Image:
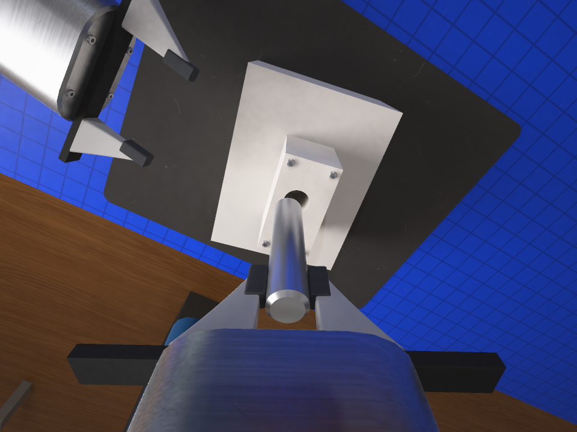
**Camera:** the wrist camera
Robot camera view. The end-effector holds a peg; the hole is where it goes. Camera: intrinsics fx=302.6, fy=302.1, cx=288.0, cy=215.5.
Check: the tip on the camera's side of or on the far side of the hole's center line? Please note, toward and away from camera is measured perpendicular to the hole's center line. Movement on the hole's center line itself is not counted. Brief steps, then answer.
Tip at [287, 209], hole at [296, 202]
Gap along the axis ≈ 25.1 mm
Pushed straight in, it lands at [288, 193]
Its miss has a component of 8.8 px towards the camera
Scale that way ≈ 1.24 px/mm
Offset = 8.8 / 1.24 = 7.1 mm
=> camera's side
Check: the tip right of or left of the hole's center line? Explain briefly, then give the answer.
Tip at [287, 209], hole at [296, 202]
Gap along the axis ≈ 25.1 mm
Pushed straight in, it lands at [288, 193]
Its miss has a component of 8.1 px left
Scale that way ≈ 1.37 px/mm
Offset = 8.1 / 1.37 = 5.9 mm
=> left
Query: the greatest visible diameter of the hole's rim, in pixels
26 px
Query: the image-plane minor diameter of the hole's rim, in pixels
23 px
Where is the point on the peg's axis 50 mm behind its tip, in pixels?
[287, 253]
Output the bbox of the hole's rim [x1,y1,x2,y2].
[283, 190, 309, 213]
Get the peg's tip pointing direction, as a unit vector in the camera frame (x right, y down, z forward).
[0.00, -0.47, 0.88]
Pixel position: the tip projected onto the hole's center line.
[296, 218]
